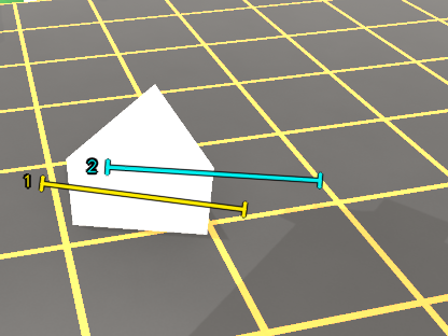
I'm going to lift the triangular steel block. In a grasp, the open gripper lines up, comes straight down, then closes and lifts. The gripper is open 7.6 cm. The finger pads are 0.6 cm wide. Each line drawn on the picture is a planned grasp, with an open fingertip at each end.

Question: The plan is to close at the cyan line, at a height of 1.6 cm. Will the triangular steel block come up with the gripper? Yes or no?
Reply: No
